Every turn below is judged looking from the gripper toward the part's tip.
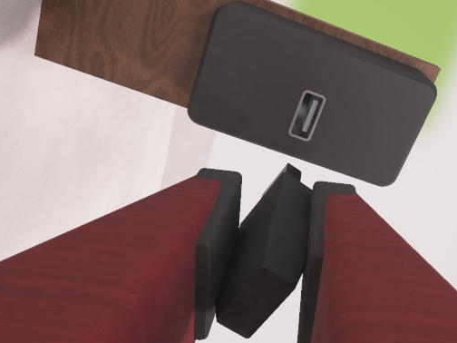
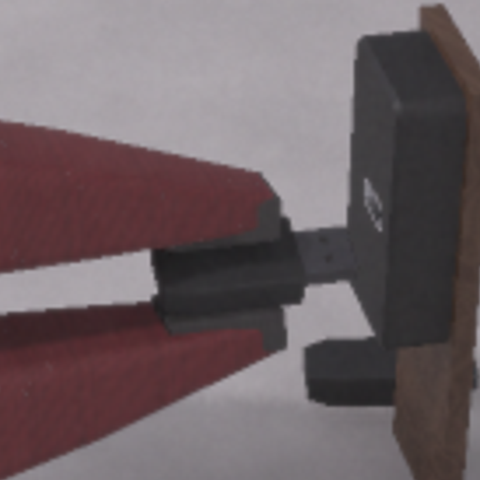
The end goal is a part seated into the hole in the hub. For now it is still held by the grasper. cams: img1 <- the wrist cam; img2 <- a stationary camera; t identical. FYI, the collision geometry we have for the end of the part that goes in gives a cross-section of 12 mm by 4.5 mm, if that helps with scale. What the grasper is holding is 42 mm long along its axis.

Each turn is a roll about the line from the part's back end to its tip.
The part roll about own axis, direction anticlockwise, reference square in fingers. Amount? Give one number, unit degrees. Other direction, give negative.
-30.5
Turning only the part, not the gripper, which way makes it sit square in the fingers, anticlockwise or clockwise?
anticlockwise
